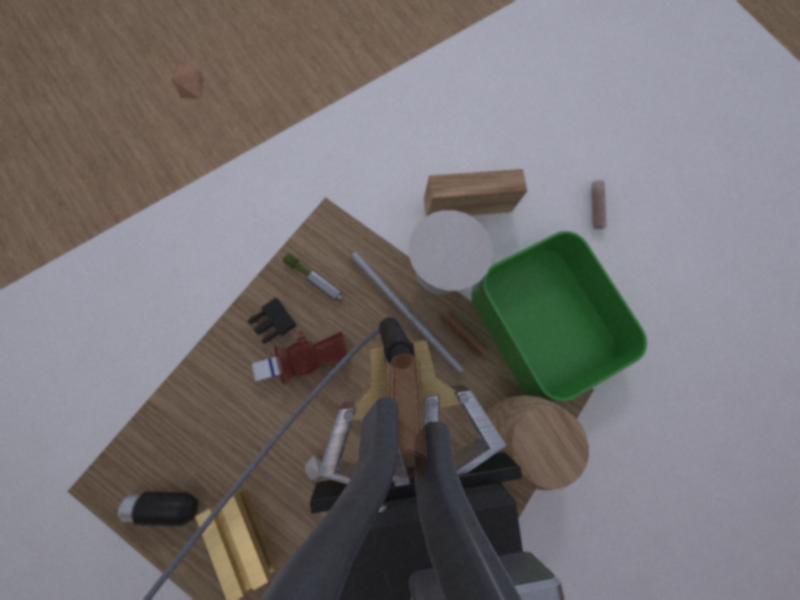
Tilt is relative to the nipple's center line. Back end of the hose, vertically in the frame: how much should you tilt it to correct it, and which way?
23°, up
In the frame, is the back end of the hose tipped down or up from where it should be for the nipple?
down
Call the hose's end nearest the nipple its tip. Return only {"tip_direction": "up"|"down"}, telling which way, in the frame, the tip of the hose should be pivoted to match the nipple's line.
{"tip_direction": "down"}
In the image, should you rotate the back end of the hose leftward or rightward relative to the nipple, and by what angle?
Rightward, 5°
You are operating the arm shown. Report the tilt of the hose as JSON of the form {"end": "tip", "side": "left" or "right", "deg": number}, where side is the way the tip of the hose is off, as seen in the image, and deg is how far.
{"end": "tip", "side": "right", "deg": 5}
